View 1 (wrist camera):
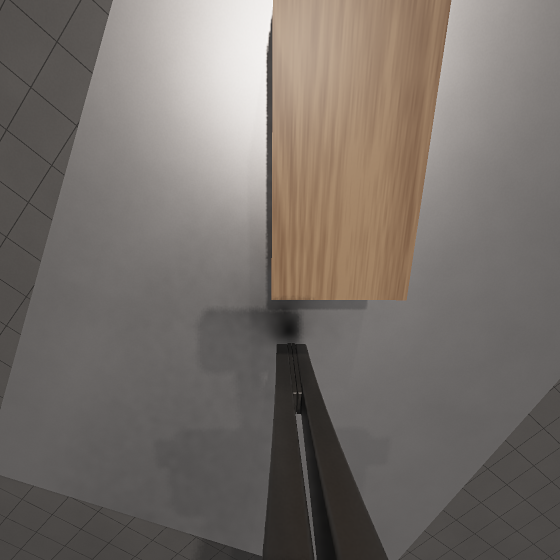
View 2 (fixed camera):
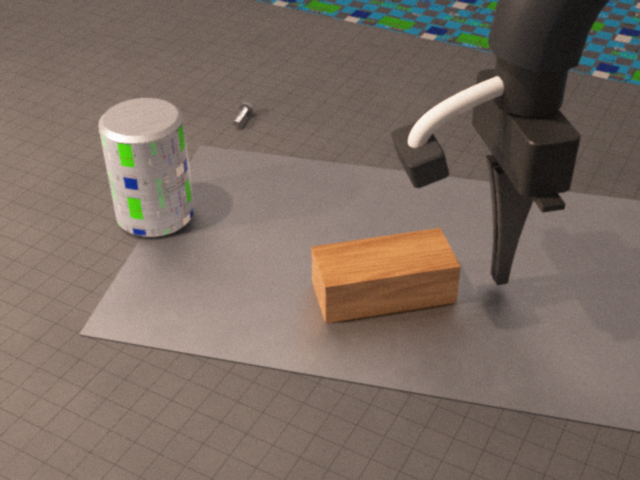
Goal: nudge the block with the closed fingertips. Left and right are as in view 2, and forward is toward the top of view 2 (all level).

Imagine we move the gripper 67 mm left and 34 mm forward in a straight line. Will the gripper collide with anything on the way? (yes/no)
yes
